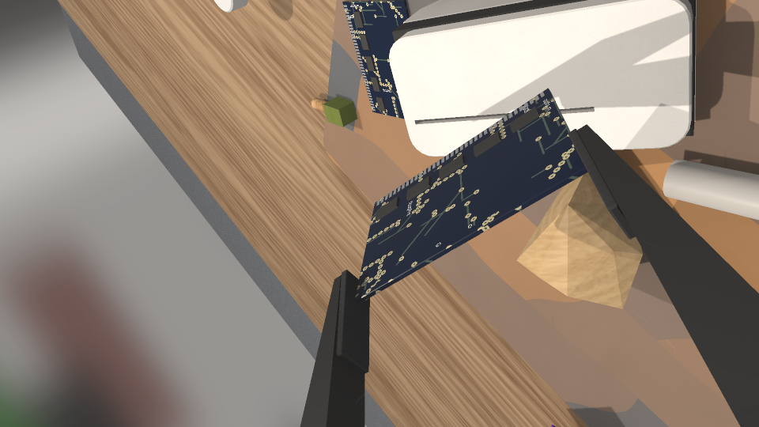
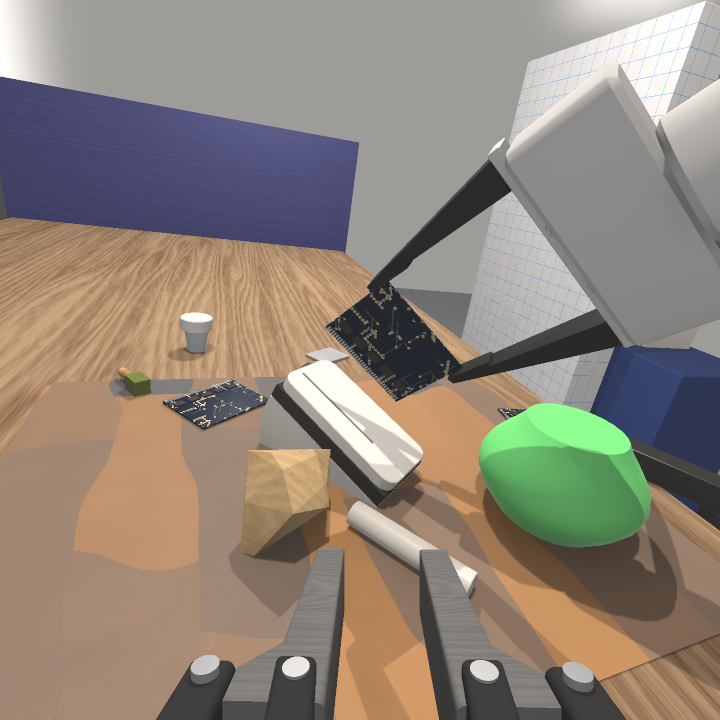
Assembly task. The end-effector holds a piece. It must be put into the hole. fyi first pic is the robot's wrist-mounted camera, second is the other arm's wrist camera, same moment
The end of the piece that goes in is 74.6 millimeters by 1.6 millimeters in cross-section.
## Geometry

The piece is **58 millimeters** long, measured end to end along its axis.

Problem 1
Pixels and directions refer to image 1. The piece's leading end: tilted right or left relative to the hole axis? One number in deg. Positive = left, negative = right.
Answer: 19.9
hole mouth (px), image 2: (336, 406)
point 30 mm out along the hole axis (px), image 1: (474, 151)
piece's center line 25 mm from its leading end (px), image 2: (387, 349)
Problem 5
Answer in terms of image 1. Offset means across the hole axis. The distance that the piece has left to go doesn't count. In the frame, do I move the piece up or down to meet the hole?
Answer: down
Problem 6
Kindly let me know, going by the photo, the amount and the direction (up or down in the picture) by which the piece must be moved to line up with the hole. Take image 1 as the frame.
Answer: Down, 4 mm
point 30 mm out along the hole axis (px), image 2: (355, 378)
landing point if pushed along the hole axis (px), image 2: (337, 402)
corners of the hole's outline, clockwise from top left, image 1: (416, 120), (590, 106), (591, 111), (417, 124)
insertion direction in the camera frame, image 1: [0.44, -0.56, 0.71]
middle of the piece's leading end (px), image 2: (361, 365)
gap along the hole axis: 39 mm
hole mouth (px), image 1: (497, 116)
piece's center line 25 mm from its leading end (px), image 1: (457, 184)
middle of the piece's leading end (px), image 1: (456, 151)
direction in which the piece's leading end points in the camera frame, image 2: [-0.68, 0.43, 0.59]
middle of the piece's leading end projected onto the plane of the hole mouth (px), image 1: (488, 106)
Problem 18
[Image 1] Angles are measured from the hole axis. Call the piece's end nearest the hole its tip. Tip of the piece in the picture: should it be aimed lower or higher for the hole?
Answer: higher
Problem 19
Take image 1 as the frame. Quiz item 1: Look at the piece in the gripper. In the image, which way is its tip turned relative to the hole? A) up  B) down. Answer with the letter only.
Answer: B
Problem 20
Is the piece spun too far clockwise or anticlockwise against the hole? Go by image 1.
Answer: anticlockwise
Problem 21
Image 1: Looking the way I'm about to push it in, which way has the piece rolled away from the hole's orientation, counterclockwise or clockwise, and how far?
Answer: Counterclockwise, 23.7°.
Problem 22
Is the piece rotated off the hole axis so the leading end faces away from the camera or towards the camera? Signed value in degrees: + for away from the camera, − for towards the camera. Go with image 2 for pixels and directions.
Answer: 6.6
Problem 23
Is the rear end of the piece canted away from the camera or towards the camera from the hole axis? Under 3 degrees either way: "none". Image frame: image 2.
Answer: towards
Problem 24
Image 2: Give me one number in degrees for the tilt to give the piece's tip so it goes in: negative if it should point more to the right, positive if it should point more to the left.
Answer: -20.0°
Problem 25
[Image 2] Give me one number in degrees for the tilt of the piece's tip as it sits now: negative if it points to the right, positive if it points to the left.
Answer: +20.0°
